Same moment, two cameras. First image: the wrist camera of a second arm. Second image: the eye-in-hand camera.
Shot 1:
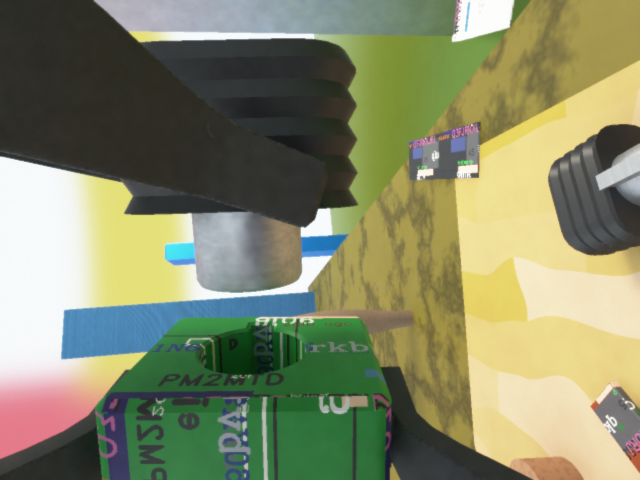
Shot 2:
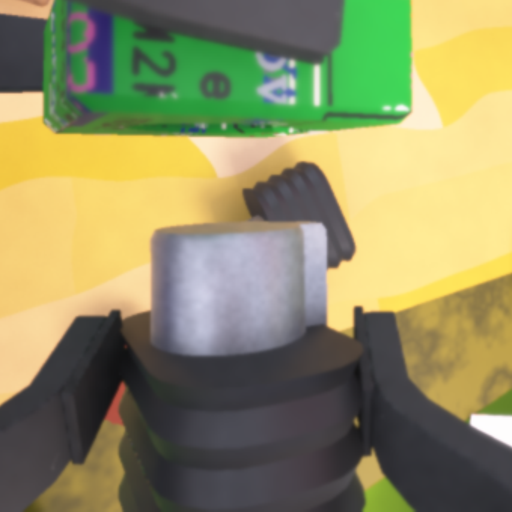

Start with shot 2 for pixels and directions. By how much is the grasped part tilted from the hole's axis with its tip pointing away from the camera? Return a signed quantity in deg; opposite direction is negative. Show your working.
If it were straight, the grasped part would be seen about 96° from end-on
It's seen about 95° from end-on
Its rear end leans 96 - 95 = 1° nearer to the camera, so its tip points further from the camera
Answer: +1
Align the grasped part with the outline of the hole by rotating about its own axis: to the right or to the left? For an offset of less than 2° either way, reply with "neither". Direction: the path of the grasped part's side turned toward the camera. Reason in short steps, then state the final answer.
Across its tip, its midline runs from [143, 232] to [304, 222]
Matched to the hole, that would run from [143, 232] to [303, 222]
So it's rolled about 1° to the left
Answer: neither
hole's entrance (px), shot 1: [253, 347]
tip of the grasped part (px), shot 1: [251, 278]
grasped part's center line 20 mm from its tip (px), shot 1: [245, 192]
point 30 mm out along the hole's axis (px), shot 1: [249, 219]
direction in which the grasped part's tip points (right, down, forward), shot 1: [0.03, 0.99, 0.15]
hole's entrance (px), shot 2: [212, 128]
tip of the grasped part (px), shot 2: [229, 227]
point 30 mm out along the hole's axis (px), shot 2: [212, 317]
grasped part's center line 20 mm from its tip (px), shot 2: [230, 353]
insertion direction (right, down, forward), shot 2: [0.00, -1.00, 0.02]
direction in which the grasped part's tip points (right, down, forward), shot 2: [-0.02, -1.00, 0.05]
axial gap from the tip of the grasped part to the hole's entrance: 15.8 mm
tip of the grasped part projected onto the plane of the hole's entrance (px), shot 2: [229, 129]
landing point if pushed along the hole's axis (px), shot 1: [253, 343]
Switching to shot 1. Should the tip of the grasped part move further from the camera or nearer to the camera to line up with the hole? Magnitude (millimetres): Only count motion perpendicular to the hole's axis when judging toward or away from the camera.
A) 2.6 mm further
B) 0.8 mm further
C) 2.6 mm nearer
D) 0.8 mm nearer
C
